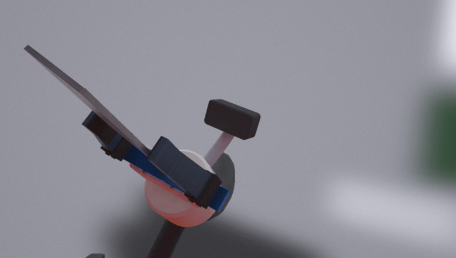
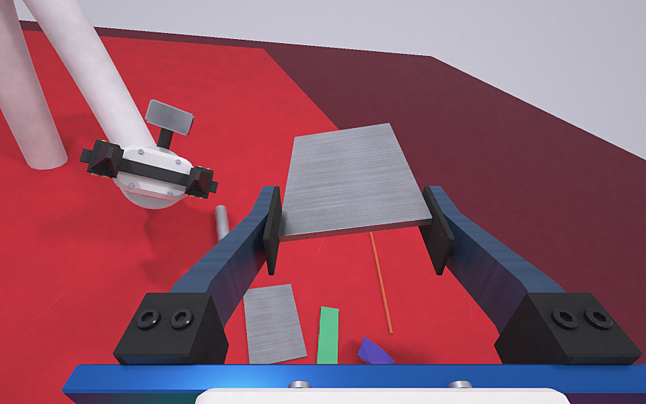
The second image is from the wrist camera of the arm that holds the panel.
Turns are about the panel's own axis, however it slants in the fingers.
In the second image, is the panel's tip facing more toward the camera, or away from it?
Away
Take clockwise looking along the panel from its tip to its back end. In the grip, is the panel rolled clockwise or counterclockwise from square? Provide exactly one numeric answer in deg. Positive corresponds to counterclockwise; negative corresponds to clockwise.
-9
